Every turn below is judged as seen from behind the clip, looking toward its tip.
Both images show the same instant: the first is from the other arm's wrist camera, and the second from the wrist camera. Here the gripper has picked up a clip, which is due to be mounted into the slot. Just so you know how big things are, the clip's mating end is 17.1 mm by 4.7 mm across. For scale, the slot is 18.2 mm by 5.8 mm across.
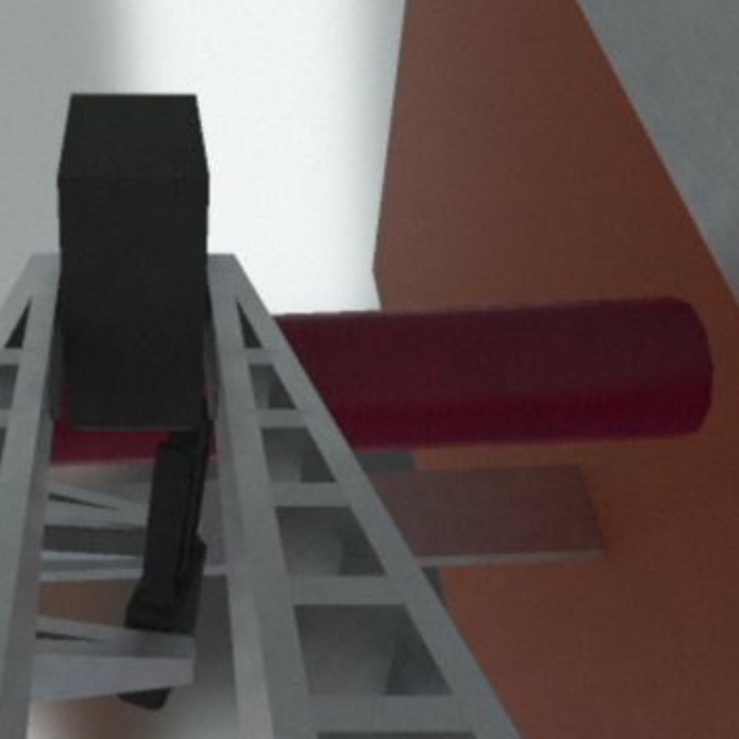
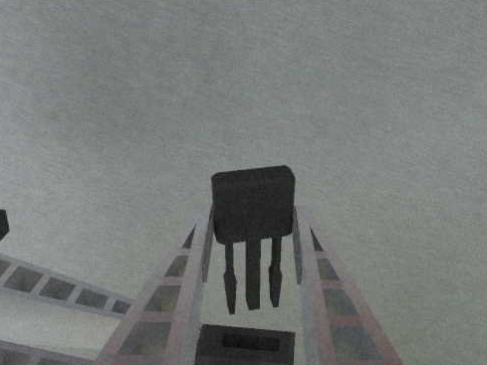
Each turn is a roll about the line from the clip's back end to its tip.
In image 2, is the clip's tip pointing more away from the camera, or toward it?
Away
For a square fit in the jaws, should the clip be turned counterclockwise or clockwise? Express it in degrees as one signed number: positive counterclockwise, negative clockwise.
-13
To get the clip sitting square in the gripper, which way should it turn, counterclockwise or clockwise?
Clockwise
